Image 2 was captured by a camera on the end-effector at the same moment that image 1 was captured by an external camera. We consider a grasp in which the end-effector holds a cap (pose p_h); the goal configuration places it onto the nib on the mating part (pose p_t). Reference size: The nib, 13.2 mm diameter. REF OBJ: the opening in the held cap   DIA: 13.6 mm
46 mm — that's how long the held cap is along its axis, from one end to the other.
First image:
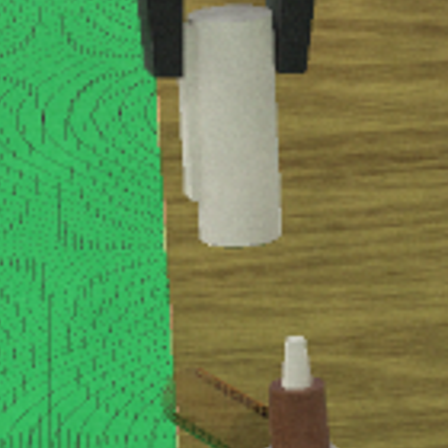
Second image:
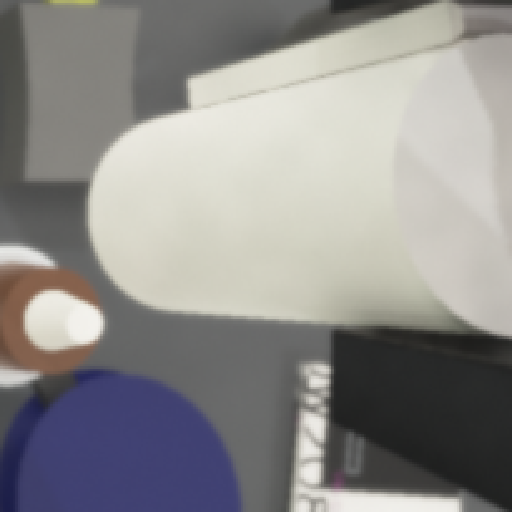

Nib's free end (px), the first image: x=295, y=338
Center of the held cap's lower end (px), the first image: x=240, y=236
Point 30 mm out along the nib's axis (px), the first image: x=289, y=199
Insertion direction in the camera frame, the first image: [0.05, 0.90, 0.43]
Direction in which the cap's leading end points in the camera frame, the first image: [0.05, 0.90, 0.43]
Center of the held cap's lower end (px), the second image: x=177, y=213
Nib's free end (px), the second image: x=84, y=324
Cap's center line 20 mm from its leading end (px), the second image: x=289, y=203
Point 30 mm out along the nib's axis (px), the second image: x=212, y=339
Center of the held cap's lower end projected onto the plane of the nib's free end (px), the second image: x=84, y=221
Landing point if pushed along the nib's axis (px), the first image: x=246, y=344
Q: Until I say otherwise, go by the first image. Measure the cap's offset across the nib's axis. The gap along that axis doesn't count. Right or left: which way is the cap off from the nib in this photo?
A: It's off to the left.
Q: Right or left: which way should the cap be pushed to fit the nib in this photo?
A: It should be pushed to the right.
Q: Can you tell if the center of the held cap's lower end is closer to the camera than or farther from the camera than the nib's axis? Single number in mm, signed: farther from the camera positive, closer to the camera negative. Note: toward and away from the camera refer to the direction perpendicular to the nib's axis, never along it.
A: -2.5
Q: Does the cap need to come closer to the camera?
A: No.
